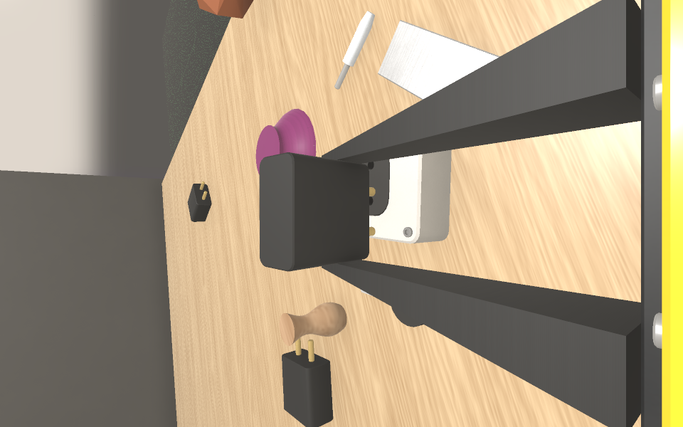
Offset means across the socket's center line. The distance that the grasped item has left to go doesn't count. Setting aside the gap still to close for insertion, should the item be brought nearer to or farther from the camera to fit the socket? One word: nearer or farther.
farther
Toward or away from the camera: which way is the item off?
Toward the camera
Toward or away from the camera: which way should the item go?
Away from the camera
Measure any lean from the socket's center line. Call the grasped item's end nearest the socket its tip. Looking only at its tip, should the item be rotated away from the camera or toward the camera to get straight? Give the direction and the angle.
Toward the camera, 8°
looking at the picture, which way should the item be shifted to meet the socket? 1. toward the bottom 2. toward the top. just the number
2
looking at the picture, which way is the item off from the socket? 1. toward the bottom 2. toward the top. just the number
1
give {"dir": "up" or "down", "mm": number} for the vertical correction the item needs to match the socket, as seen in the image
{"dir": "up", "mm": 14}
